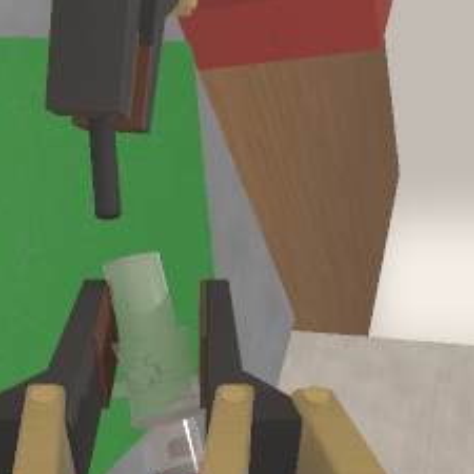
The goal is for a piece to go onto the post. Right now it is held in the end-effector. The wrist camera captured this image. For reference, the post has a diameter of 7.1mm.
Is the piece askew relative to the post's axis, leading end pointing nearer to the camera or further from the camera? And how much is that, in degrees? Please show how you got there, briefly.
If it were straight, the piece would be seen about 80° from end-on
It's seen about 84° from end-on
Its back end leans 84 - 80 = 4° further from the camera, so its leading end points nearer to the camera
Final answer: 4° nearer
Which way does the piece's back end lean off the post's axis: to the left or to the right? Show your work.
Leading end at (130, 258)
50 mm back along its center line: (180, 457)
If it were straight, that would be at (147, 466)
The difference has a component of 33.7 px to the right
At about 4.15 px/mm, that's 33.7 / 4.15 = 8.1 mm
Its back end leans asin(8.1 / 50) = 9° that way, so its leading end points to the left
Final answer: right
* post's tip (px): (108, 217)
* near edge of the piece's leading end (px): (131, 255)
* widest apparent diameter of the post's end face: 22 px
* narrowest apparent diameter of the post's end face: 5 px
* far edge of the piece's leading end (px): (130, 261)
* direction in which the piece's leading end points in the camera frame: [-0.24, -0.97, -0.03]
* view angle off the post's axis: 76°
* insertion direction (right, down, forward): [-0.08, -1.00, 0.05]
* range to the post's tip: 17.2 cm
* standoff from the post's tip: 14.9 mm
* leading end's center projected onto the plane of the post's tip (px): (126, 198)
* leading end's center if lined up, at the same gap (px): (112, 271)
